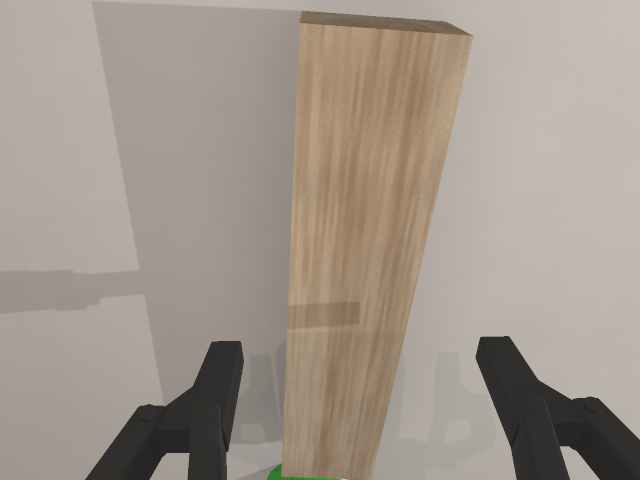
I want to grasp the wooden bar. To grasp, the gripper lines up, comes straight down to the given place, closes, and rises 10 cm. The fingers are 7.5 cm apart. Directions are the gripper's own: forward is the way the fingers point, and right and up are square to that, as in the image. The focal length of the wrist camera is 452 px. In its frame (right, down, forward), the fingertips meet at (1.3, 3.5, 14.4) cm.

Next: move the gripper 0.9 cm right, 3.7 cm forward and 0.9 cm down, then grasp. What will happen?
It's held firmly, and lifts cleanly.
